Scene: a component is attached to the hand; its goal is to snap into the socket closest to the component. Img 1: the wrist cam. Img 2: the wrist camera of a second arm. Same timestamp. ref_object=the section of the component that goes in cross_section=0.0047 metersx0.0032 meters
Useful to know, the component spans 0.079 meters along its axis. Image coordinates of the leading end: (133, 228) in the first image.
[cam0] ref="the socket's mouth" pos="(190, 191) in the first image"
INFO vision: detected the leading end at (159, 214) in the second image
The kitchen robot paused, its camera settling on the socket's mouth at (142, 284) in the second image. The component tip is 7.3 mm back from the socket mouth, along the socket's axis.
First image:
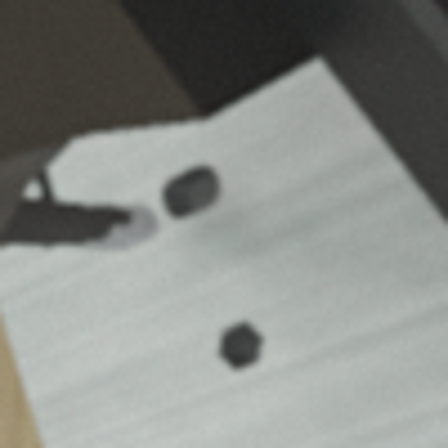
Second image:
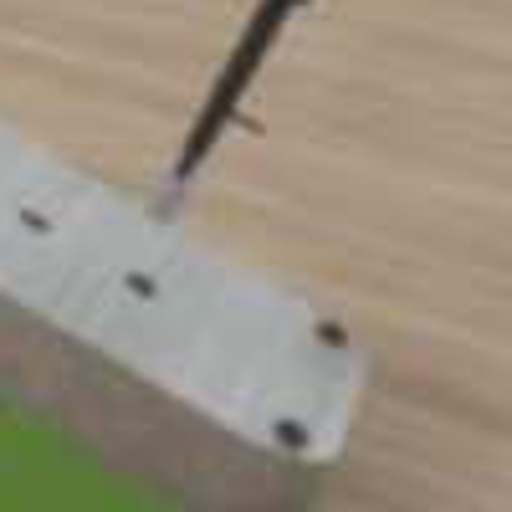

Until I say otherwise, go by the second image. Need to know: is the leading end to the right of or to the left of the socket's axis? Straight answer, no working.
Left
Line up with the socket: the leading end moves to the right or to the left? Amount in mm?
Right, 2.2 mm
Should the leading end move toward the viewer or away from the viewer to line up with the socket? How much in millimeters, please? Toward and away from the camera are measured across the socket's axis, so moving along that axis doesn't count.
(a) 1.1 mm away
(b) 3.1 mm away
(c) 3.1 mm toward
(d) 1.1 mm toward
c
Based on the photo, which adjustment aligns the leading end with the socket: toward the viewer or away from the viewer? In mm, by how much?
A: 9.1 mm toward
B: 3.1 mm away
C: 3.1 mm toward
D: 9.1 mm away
C
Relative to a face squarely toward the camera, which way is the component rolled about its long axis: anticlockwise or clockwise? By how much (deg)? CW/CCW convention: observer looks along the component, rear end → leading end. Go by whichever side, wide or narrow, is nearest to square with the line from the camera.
Hard to tell from this view: somewhere between 17° clockwise and 41° anticlockwise. A closer look or another angle would help.
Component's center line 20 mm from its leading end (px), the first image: (27, 223)
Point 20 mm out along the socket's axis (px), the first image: (92, 182)
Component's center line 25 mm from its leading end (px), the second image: (261, 30)
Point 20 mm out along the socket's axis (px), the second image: (223, 139)
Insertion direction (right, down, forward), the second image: [-0.45, 0.85, 0.26]
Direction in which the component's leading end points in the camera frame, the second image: [-0.45, 0.85, 0.26]
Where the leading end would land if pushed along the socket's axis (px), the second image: (131, 265)
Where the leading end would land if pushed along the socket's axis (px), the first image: (167, 230)
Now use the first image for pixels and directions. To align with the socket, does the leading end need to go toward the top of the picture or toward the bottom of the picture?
Up
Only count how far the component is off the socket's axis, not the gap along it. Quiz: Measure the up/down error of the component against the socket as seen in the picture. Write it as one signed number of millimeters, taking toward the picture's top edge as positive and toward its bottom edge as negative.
-3.4 mm
